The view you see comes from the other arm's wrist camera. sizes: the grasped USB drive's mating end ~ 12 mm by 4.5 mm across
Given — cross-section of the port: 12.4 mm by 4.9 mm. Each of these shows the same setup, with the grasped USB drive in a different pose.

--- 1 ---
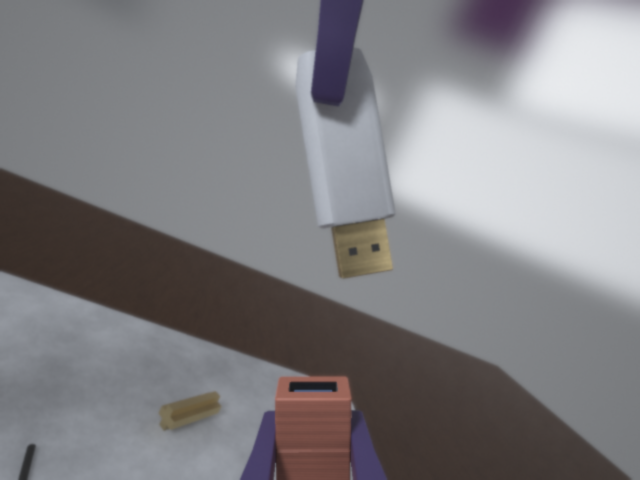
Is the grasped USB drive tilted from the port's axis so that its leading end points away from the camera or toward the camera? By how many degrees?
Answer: Toward, 7°
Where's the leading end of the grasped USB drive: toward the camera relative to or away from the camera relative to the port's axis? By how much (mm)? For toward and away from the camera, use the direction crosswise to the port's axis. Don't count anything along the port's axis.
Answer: Toward, 5 mm
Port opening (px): (313, 386)
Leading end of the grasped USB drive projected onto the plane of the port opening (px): (363, 398)

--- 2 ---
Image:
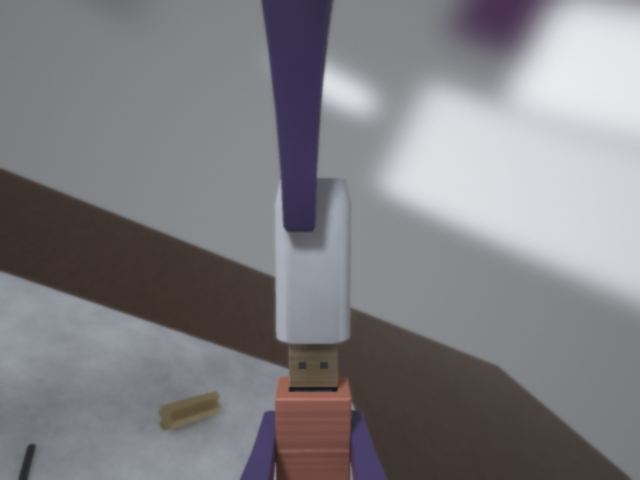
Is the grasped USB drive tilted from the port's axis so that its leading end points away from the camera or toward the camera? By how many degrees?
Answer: 0°
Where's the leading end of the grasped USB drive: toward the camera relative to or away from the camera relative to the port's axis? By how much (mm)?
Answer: 0 mm
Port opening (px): (313, 386)
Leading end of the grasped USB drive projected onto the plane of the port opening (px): (313, 386)

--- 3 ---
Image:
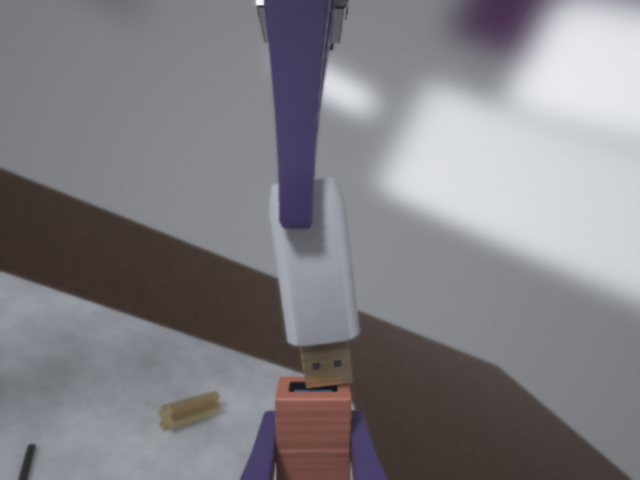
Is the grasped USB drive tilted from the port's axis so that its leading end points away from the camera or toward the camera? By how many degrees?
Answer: Away, 1°
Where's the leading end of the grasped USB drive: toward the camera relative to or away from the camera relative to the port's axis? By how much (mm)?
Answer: Away, 1 mm
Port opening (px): (313, 386)
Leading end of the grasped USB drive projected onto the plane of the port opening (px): (329, 384)

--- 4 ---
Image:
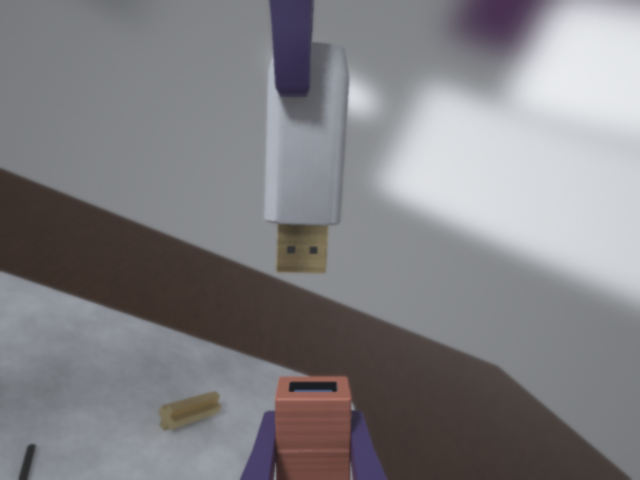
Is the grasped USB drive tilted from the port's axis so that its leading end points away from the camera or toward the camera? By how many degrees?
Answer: Away, 3°
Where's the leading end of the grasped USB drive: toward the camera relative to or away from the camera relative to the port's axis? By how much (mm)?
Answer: 0 mm
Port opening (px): (313, 386)
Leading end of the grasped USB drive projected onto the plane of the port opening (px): (301, 386)

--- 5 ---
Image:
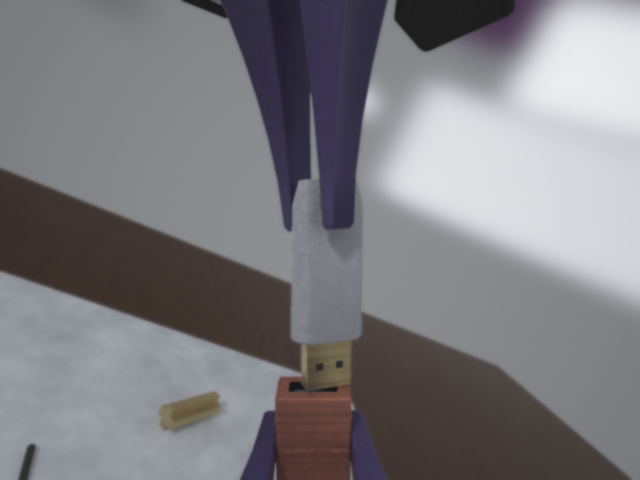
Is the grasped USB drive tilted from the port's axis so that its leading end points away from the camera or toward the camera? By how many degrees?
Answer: Toward, 5°
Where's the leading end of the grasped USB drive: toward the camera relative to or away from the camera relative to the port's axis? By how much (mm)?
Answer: 0 mm
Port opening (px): (313, 386)
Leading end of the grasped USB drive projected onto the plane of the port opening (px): (325, 386)

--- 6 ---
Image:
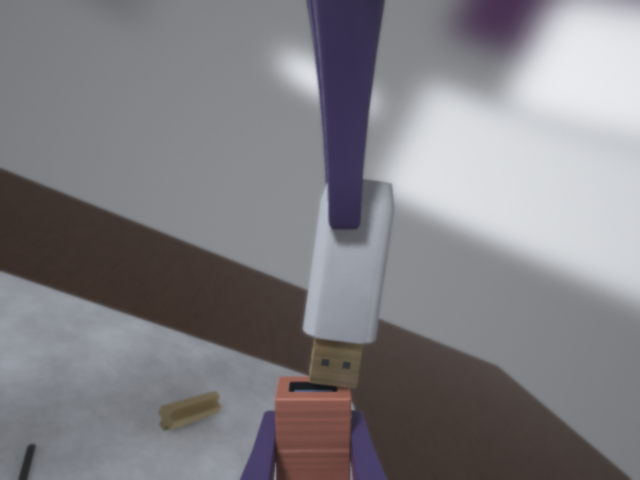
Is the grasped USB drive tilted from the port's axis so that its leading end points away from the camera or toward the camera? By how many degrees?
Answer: Toward, 4°
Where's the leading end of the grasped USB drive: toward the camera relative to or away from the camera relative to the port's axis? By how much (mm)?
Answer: 0 mm
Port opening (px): (313, 386)
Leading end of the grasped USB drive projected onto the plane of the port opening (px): (332, 387)
